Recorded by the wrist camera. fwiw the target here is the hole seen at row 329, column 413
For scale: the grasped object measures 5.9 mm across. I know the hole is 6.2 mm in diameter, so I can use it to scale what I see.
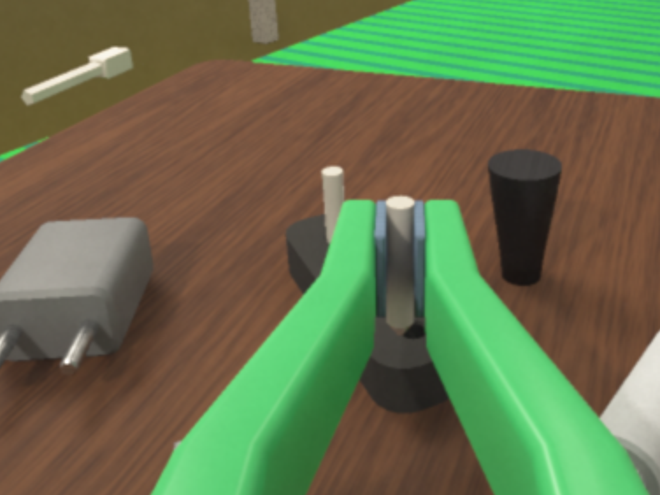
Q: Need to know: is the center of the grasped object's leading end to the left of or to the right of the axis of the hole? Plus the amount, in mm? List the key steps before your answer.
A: Tip at (400, 333), hole at (413, 329)
Gap along the axis ≈ 7.7 mm
Pushed straight in, it lands at (401, 362)
Its miss has a component of 13.5 px to the left
Scale that way ≈ 4.24 px/mm
Offset = 13.5 / 4.24 = 3.2 mm
=> 3.2 mm left
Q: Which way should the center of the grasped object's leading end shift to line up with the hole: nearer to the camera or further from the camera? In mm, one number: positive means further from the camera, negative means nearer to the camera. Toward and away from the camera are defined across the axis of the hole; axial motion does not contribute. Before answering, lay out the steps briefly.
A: Tip at (400, 333), hole at (413, 329)
Gap along the axis ≈ 7.7 mm
Pushed straight in, it lands at (401, 362)
Its miss has a component of 32.2 px nearer to the camera
Scale that way ≈ 2.72 px/mm
Offset = 32.2 / 2.72 = 11.8 mm
=> +11.8
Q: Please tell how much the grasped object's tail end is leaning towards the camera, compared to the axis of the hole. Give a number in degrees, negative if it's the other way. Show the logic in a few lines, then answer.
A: Tip at (400, 333)
30 mm back along its center line: (400, 214)
If it were straight, that would be at (396, 215)
The difference has a component of 1.5 px further from the camera
At about 2.28 px/mm, that's 1.5 / 2.28 = 0.7 mm
Its tail end leans asin(0.7 / 30) = 1° that way, so its tip points nearer to the camera
=> -1
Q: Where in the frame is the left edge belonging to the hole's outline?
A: (400, 329)
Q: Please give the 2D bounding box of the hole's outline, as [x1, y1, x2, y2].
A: [400, 321, 426, 337]
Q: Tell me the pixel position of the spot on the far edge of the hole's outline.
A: (413, 321)
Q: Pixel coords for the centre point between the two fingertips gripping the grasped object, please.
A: (400, 239)
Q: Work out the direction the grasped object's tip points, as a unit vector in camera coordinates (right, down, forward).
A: [0.00, 0.94, 0.34]
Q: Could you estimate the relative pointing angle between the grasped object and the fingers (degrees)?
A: 90
